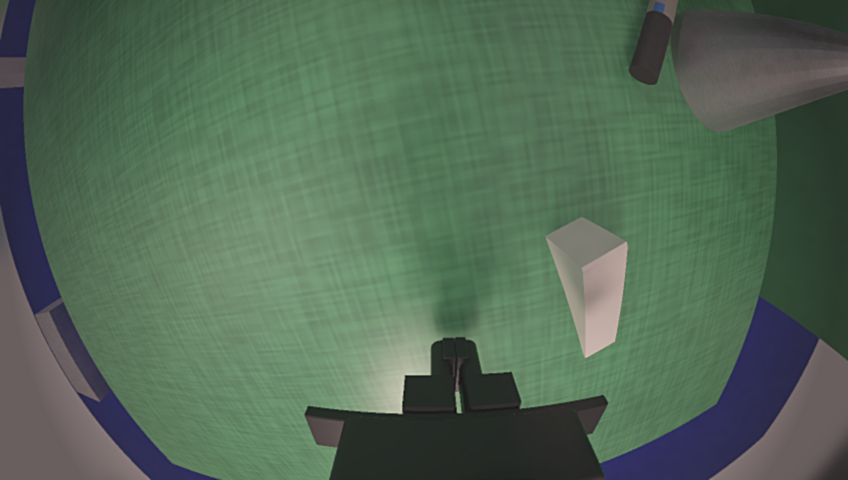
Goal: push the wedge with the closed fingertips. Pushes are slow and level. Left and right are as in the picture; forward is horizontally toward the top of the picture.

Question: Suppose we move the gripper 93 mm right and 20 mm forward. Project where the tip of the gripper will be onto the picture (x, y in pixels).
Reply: (618, 312)

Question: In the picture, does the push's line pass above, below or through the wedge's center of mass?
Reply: Below it

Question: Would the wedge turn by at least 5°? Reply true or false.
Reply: true
